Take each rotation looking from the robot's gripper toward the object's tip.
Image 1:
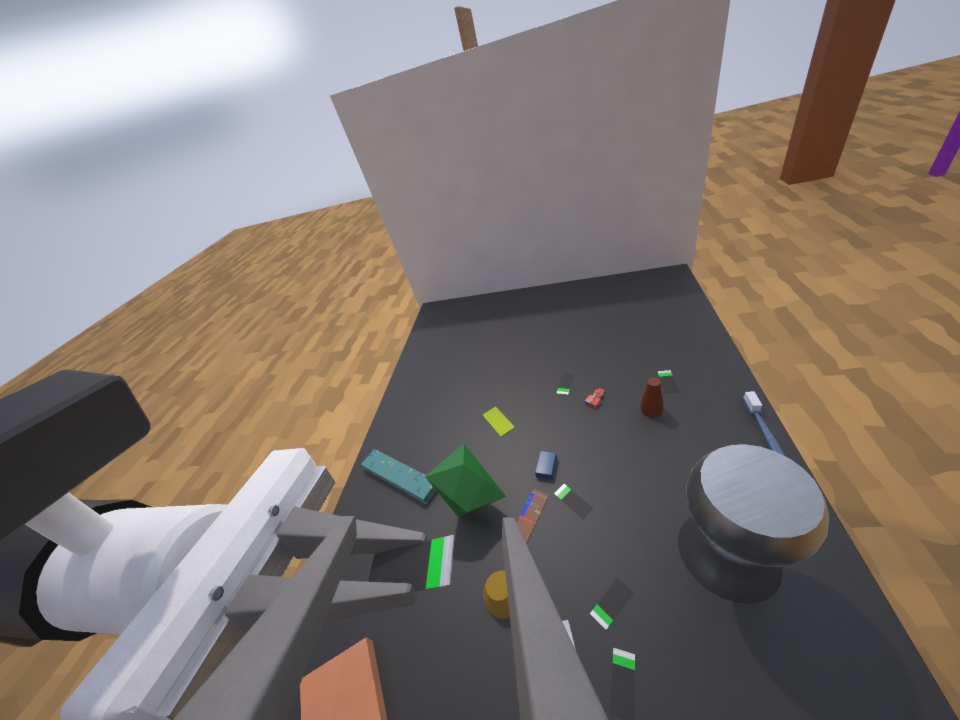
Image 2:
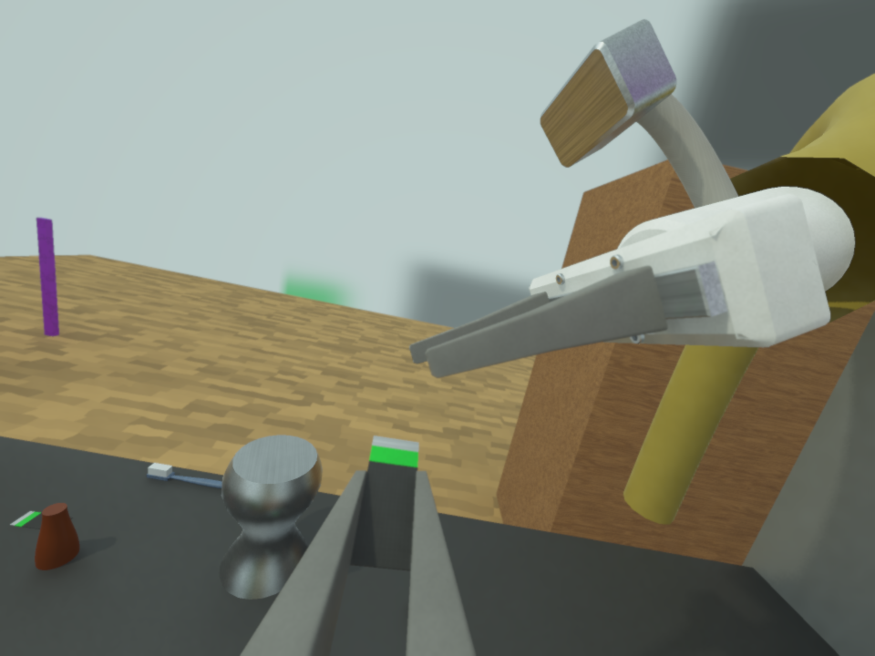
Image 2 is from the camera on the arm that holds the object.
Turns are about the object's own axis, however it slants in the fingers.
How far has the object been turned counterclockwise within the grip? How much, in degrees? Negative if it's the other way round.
-12
